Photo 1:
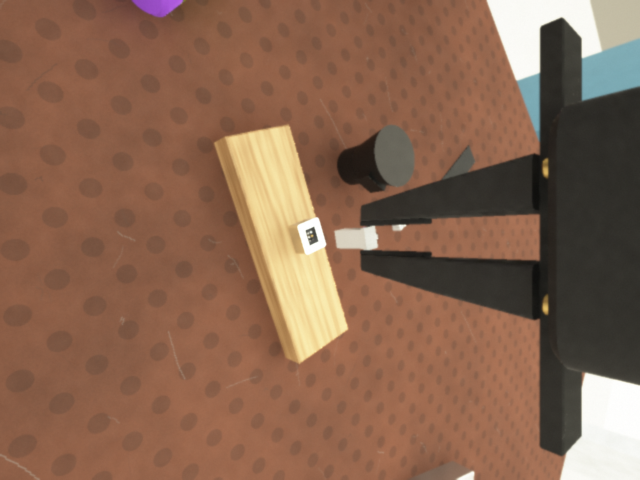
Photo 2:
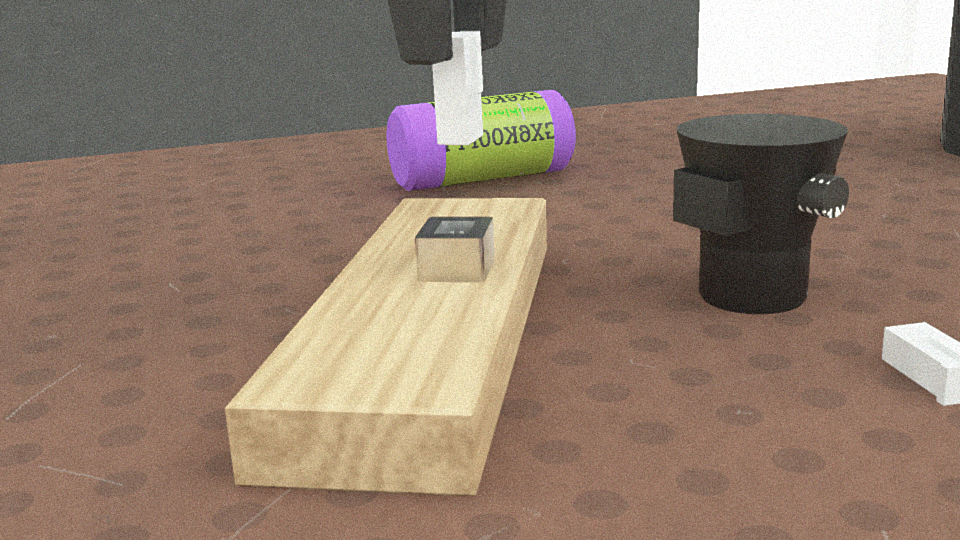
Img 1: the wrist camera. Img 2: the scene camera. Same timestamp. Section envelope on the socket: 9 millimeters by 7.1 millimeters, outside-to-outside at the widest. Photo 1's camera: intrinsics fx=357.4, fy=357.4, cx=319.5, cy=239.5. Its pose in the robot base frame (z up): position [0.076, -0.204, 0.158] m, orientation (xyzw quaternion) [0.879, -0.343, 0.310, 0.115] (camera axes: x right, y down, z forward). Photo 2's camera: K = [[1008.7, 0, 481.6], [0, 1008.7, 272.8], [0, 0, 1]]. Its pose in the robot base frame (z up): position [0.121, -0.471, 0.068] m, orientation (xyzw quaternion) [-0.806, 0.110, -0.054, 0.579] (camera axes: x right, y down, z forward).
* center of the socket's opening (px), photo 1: [312, 235]
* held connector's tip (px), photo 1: [340, 238]
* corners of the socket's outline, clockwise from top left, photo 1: [304, 229], [314, 225], [319, 241], [309, 246]
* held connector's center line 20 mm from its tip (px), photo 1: [370, 238]
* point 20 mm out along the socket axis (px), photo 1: [337, 235]
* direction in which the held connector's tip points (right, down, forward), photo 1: [-0.62, 0.00, 0.79]
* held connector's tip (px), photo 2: [460, 140]
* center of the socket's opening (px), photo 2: [455, 227]
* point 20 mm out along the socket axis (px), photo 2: [450, 130]
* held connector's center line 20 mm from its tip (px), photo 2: [454, 36]
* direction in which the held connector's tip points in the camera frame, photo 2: [0.05, 0.94, 0.33]
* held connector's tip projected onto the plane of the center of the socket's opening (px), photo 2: [465, 230]
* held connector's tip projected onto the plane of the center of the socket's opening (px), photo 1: [316, 238]
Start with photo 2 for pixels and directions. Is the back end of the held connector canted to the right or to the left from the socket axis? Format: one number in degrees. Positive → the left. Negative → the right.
+0.7
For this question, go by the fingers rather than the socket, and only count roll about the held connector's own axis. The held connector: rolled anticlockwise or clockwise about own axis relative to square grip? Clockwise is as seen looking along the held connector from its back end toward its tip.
anticlockwise
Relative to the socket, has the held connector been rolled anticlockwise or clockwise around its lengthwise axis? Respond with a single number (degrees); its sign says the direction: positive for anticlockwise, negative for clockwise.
-9.3
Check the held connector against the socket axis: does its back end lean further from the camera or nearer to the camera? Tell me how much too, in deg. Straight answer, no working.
nearer, 0.1°
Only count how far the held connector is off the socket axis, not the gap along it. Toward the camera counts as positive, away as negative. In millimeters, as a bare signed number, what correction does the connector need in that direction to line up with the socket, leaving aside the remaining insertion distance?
-2.9
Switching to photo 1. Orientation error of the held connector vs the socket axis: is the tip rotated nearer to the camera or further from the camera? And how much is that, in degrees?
further, 0.5°
